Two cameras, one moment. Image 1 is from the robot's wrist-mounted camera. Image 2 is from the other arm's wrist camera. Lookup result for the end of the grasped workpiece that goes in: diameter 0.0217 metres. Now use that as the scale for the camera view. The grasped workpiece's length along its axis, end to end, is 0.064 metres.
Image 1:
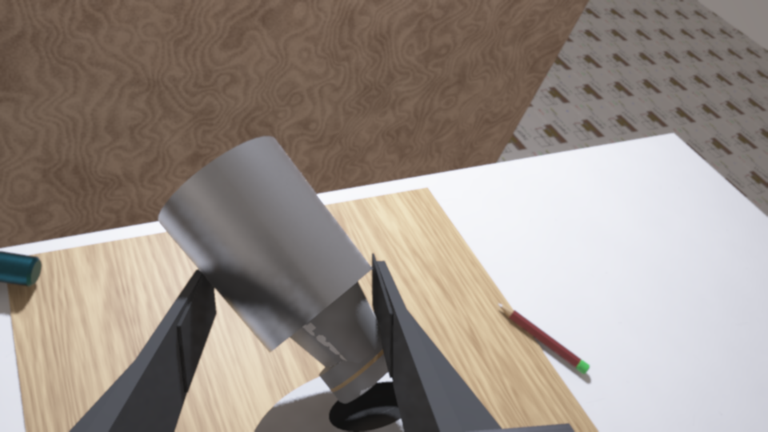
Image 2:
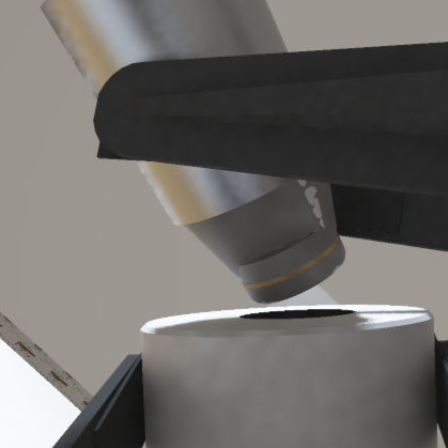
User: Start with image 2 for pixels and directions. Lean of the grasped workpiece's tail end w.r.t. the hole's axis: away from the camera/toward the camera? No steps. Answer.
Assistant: Toward
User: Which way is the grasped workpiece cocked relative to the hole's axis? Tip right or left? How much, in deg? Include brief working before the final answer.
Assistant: Tip at (299, 276)
50 mm back along its center line: (178, 42)
If it were straight, that would be at (290, 30)
The difference has a component of 107.3 px left
At about 5.3 px/mm, that's 107.3 / 5.3 = 20.2 mm
Its tail end leans asin(20.2 / 50) = 24° that way, so its tip points right
Answer: Right, 24°
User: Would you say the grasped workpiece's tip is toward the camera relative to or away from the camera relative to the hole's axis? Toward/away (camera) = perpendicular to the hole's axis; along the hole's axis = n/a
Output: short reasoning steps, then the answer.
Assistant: Image 2: tip at (299, 276), hole at (298, 313)
Image 1: tip at (374, 375), hole at (373, 404)
Let g be the gap along the axis, d the offset away from image 2's camera, and s the offset to the right in image 2
s ≈ 0.6 mm
In image 2 it looks 7.6 mm out along the axis: 1.0 g + 0.08 d = 7.6
In image 1 it looks 2.2 mm across the axis (right is positive): 0.91 d + 0.42 s = 2.2
Solving: g = 7.4 mm, d = 2.1 mm
Answer: Away
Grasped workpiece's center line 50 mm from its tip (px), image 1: (253, 223)
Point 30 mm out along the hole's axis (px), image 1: (345, 295)
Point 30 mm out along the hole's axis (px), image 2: (292, 164)
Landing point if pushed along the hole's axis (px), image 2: (301, 312)
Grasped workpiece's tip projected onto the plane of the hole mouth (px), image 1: (381, 401)
